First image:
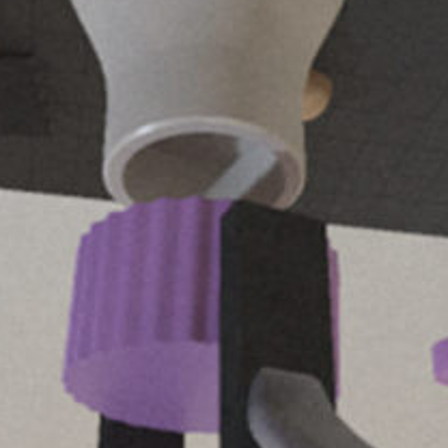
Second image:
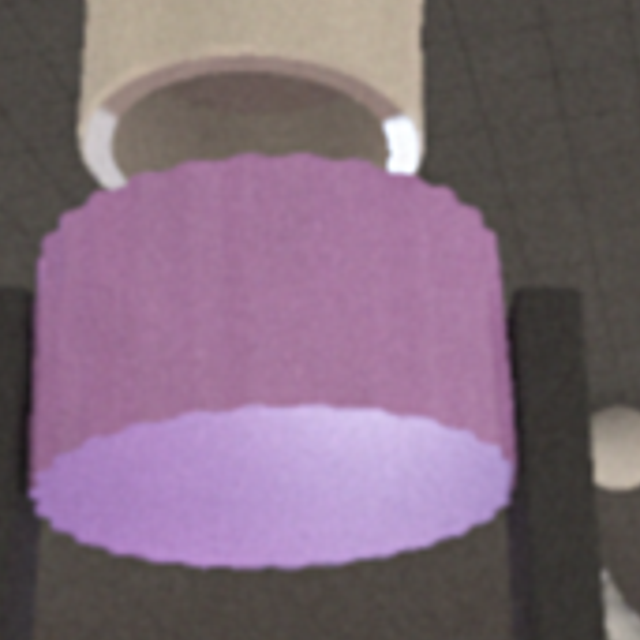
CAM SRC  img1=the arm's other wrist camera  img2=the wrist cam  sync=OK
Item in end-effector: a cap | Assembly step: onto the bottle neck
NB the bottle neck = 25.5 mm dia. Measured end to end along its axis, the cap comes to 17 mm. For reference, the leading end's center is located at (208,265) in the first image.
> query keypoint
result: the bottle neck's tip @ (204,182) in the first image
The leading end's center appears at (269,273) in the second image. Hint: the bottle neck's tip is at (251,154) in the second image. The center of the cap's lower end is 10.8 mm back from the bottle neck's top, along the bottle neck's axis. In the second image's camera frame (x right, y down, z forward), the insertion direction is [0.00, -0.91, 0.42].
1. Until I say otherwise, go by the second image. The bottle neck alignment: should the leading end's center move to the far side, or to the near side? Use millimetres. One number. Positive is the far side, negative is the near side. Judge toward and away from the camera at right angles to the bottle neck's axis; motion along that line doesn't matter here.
+1
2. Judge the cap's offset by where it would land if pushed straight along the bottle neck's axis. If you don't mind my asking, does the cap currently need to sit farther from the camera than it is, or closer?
farther
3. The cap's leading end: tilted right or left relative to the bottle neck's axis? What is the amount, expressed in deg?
2.3° left
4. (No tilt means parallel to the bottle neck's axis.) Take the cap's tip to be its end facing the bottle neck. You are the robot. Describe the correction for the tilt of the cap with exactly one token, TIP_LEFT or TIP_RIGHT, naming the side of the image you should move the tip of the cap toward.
TIP_RIGHT
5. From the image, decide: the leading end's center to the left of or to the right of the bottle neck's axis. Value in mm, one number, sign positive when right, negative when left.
+1
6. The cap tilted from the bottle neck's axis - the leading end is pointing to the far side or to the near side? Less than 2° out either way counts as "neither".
neither
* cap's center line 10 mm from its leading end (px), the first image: (204,340)
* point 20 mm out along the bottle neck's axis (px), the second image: (246,400)
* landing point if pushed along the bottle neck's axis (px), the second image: (271,144)
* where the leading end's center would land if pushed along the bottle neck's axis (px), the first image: (209,190)
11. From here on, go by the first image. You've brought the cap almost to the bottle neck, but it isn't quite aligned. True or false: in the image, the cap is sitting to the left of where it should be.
False
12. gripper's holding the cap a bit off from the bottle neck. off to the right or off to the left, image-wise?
to the right
